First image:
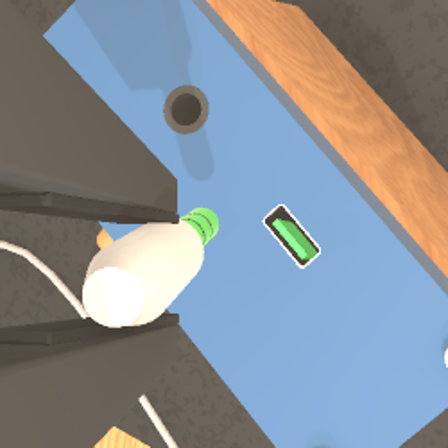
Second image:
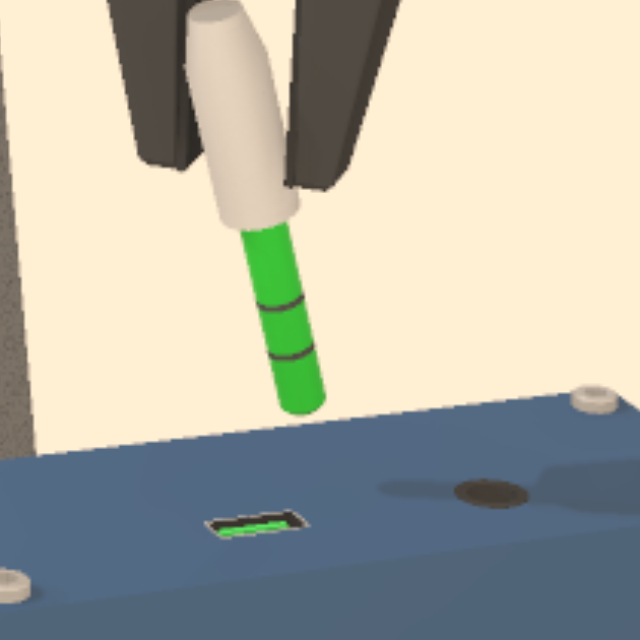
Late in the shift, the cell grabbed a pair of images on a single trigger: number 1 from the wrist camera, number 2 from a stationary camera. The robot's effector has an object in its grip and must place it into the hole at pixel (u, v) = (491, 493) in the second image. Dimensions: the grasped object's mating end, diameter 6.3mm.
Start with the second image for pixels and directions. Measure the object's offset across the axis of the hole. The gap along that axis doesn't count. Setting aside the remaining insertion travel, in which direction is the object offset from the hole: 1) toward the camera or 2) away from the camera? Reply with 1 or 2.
1

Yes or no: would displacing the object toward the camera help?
No

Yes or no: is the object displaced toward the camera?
Yes

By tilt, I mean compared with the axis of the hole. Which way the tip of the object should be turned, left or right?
It should be turned to the left.

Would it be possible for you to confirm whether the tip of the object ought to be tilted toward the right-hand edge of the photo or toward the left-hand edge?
It ought to be tilted toward the left-hand edge.

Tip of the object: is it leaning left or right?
Right.

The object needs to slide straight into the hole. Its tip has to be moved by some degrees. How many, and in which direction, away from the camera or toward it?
10 degrees, toward the camera.

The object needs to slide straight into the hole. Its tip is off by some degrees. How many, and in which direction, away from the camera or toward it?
10 degrees, away from the camera.

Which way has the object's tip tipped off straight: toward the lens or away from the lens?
Away from the lens, by 10°.

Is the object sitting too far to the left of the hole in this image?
Yes

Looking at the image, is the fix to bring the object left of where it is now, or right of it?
The fix is to bring it right.
